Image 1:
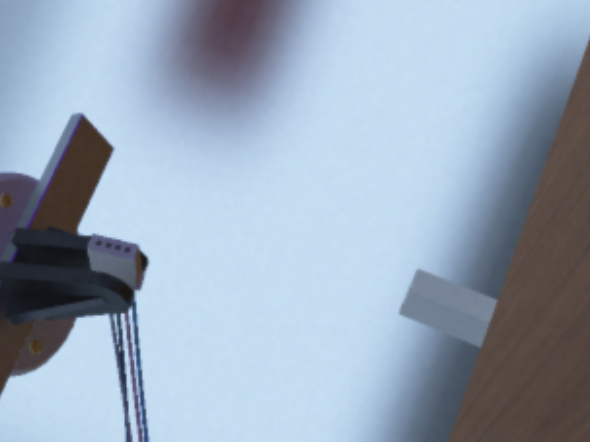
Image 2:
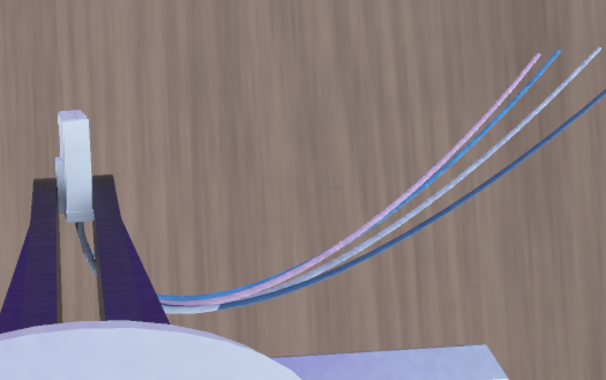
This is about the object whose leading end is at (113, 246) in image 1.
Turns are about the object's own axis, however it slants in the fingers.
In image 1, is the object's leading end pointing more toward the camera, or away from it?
Toward
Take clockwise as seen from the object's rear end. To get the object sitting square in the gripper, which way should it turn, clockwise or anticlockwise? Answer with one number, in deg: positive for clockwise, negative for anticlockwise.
-4
